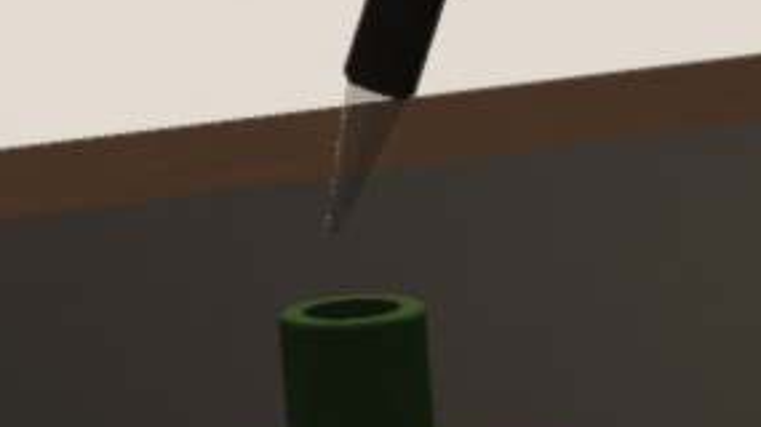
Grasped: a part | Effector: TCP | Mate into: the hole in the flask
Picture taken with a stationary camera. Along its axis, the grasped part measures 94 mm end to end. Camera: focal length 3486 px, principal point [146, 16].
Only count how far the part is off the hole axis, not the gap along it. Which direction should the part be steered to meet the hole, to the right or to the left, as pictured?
It should be steered to the right.

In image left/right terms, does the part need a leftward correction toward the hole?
No

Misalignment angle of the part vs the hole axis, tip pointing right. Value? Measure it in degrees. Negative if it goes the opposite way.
-22

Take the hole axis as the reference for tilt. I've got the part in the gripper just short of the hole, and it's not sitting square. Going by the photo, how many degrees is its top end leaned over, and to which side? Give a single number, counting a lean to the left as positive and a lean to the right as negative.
-22°

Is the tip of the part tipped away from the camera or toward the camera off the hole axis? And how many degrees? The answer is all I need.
Toward, 1°

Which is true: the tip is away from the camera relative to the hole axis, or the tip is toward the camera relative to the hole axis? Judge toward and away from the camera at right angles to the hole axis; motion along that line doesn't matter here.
Toward

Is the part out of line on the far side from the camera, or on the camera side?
On the camera side, 5.1 mm.
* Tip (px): [331, 230]
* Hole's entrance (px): [351, 309]
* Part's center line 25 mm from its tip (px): [397, 24]
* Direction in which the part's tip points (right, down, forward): [-0.30, 0.95, 0.11]
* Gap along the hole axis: 10.4 mm
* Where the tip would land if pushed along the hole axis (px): [338, 318]
